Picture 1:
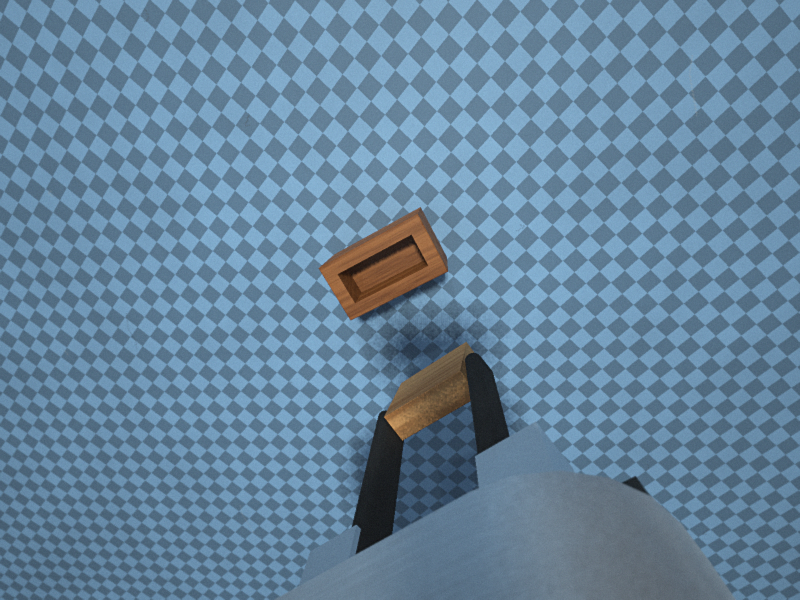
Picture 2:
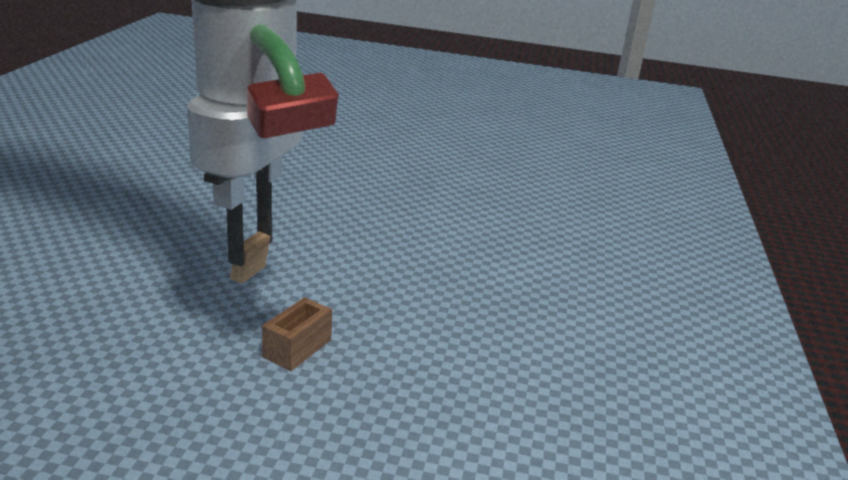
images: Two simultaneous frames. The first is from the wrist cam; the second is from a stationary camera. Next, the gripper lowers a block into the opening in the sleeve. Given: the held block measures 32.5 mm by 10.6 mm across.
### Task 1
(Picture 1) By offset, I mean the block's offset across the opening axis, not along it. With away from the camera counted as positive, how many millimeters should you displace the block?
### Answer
-31 mm
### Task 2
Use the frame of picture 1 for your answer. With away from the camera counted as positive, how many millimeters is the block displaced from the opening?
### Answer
31 mm
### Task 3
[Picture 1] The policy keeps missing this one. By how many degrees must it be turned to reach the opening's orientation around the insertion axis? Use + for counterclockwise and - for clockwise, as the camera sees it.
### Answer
-10°
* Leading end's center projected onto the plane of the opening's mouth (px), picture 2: [248, 300]
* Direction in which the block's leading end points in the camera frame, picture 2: [-0.24, 0.86, 0.45]
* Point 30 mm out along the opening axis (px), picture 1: [371, 290]
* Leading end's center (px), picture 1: [440, 373]
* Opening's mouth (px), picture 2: [297, 316]
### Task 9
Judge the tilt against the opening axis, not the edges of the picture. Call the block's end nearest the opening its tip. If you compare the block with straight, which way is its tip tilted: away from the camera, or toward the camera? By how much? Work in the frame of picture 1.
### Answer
Away from the camera, 2 degrees
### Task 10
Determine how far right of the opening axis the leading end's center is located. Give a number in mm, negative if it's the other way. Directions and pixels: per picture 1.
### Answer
32
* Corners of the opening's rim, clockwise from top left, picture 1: [337, 274], [411, 234], [428, 265], [355, 303]
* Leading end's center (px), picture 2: [247, 272]
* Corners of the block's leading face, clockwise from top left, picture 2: [229, 278], [253, 261], [265, 266], [242, 284]
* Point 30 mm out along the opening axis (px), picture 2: [298, 283]
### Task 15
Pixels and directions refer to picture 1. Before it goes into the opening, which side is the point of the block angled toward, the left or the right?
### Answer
It's angled toward the right.
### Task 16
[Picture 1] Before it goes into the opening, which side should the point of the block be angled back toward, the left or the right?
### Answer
It should be angled back toward the left.
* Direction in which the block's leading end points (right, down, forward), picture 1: [0.22, -0.24, 0.95]
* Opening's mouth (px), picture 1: [382, 270]
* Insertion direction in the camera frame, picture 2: [-0.09, 0.87, 0.48]
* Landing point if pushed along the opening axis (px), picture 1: [440, 346]
